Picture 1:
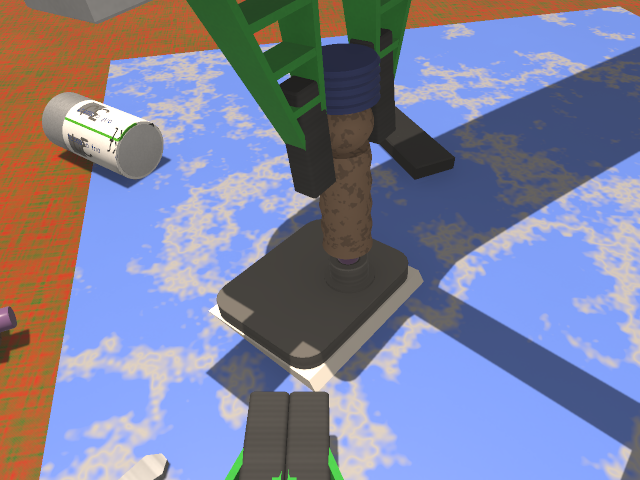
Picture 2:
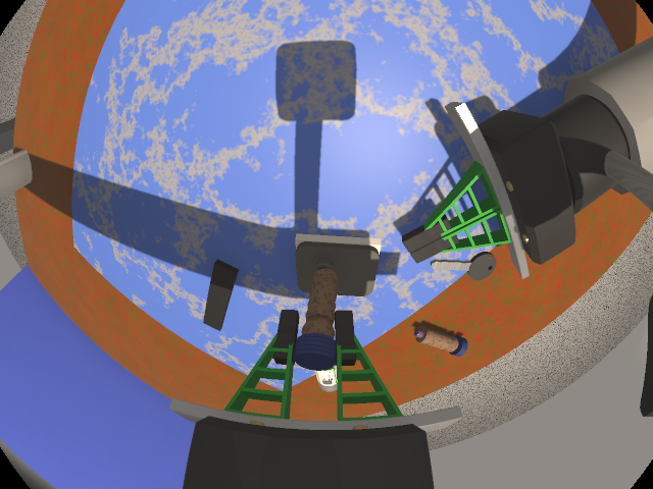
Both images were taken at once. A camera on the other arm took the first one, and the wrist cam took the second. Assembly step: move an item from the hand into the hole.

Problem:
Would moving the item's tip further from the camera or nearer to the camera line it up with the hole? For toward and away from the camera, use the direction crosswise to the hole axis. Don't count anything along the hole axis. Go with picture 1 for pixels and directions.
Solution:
Further
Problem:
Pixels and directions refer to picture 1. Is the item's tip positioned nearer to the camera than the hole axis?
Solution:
Yes
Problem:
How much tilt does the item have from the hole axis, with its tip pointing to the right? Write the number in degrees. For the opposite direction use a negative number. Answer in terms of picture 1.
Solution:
-1
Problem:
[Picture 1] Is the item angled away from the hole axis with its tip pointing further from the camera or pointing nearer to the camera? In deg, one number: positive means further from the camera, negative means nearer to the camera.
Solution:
0
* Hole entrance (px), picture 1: (348, 256)
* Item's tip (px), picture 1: (348, 257)
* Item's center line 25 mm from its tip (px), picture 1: (345, 192)
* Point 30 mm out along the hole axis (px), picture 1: (343, 178)
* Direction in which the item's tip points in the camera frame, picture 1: [0.07, 0.77, 0.64]
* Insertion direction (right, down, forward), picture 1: [0.08, 0.77, 0.63]
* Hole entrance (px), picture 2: (323, 271)
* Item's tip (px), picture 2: (326, 271)
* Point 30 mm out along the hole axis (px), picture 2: (318, 307)
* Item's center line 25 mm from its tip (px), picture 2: (322, 300)
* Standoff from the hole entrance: 1.8 mm
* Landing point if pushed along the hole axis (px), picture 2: (326, 270)
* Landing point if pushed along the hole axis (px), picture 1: (348, 261)
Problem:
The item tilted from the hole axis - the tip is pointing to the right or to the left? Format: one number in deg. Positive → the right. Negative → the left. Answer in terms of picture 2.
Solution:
0
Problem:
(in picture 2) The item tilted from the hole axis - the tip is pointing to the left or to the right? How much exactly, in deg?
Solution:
0°
